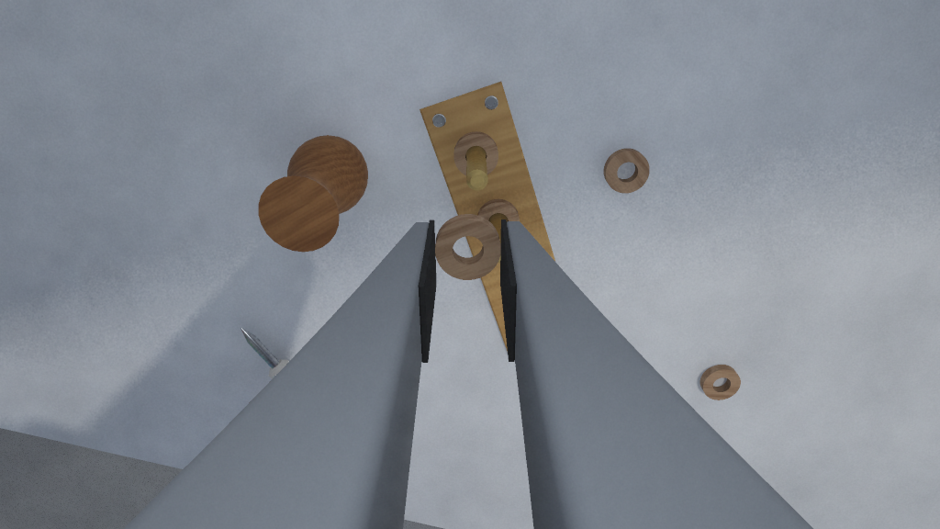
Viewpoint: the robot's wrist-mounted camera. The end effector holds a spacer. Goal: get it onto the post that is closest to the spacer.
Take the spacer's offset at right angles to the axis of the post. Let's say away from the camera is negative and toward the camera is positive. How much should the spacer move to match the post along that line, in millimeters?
+3.2 mm
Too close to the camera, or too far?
Too far.
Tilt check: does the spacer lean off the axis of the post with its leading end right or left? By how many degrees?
2° left
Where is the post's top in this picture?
(477, 181)
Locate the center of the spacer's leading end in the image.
(467, 243)
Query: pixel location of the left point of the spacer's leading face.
(435, 244)
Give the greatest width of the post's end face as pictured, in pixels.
14
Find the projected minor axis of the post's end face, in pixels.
13
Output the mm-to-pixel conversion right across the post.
3.2
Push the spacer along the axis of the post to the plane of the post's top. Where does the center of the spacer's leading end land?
(467, 191)
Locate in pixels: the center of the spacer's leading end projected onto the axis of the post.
(479, 231)
